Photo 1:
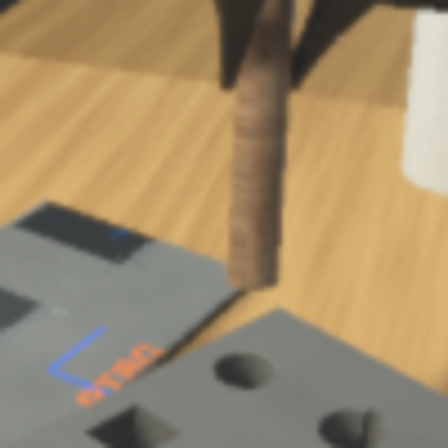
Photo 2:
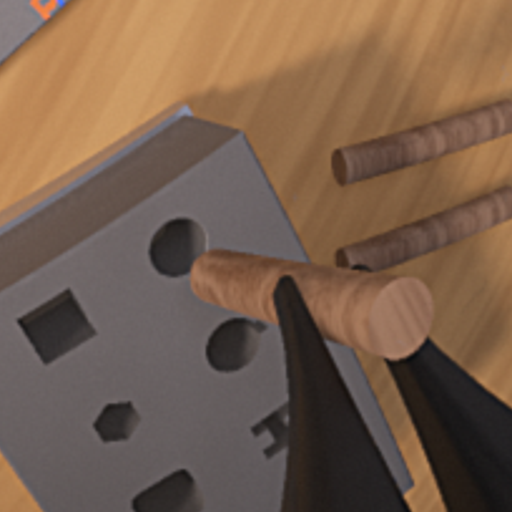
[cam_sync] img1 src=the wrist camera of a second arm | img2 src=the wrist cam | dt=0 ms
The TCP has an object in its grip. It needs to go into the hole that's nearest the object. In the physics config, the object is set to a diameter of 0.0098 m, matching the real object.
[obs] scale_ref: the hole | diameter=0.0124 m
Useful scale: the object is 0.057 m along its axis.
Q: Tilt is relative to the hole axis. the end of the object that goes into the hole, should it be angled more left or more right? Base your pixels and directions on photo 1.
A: left
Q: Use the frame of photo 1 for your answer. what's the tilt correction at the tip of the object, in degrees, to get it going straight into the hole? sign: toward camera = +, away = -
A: -9.7°
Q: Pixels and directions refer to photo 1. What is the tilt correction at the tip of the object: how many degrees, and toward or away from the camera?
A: 9.7° away from the camera
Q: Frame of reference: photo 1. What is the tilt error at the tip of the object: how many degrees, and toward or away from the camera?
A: 9.7° toward the camera
